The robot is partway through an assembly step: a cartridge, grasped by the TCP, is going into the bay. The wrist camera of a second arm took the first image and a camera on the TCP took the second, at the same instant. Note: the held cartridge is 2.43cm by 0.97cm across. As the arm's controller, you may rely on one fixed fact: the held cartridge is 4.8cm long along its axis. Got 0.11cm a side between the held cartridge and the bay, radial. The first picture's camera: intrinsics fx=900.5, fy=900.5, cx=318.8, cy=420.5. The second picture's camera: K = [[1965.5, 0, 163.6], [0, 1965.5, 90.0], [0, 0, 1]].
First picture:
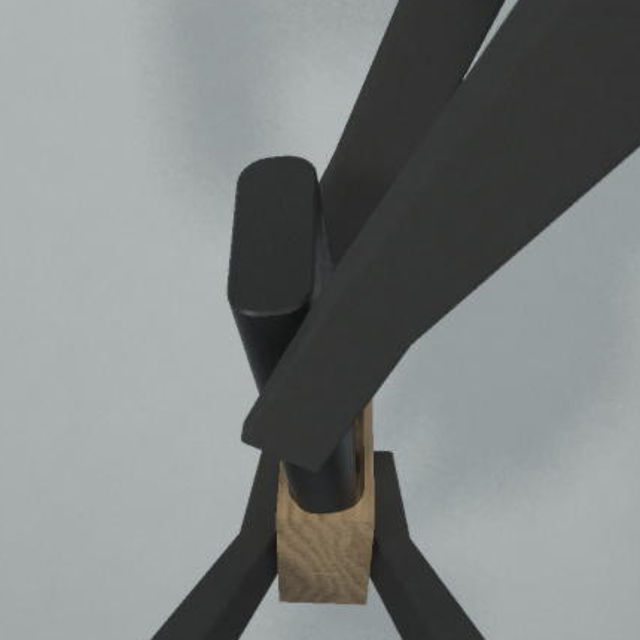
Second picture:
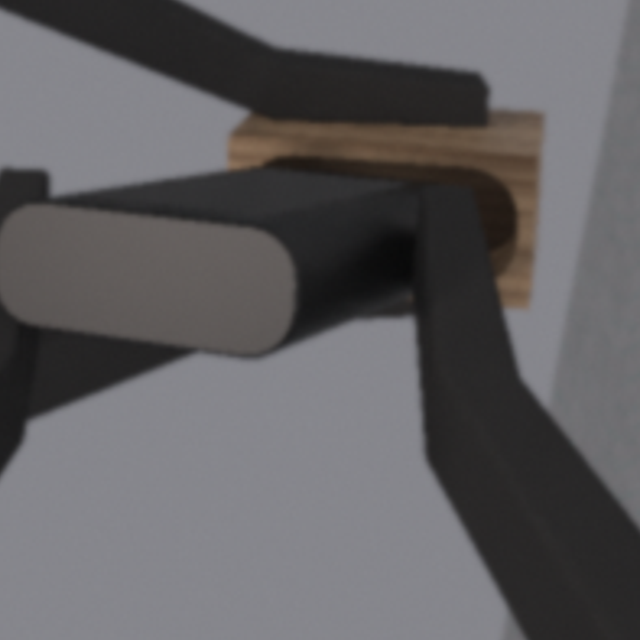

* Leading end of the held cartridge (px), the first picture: (325, 445)
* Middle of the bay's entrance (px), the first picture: (327, 446)
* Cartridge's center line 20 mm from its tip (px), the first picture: (307, 373)
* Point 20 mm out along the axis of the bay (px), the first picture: (330, 356)
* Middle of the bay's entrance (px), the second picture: (377, 221)
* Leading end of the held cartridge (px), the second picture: (348, 223)
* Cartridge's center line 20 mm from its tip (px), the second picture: (275, 242)
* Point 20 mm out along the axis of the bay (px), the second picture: (352, 275)
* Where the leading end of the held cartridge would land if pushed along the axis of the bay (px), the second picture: (352, 216)
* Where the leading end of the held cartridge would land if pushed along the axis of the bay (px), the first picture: (324, 458)
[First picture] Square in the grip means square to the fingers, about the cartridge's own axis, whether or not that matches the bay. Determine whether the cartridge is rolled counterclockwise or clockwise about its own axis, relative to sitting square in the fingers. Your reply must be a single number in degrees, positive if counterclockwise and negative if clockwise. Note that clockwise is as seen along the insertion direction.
-2
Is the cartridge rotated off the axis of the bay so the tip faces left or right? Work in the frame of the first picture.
Right
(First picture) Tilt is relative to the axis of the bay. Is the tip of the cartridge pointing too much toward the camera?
No
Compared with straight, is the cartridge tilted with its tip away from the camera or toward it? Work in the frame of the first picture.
It's tilted with its tip away from the camera.
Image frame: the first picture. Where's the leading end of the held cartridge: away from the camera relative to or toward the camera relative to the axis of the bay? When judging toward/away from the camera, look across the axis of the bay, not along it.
Toward
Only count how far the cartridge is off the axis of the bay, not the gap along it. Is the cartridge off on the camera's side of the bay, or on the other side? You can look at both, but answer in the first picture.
the camera's side
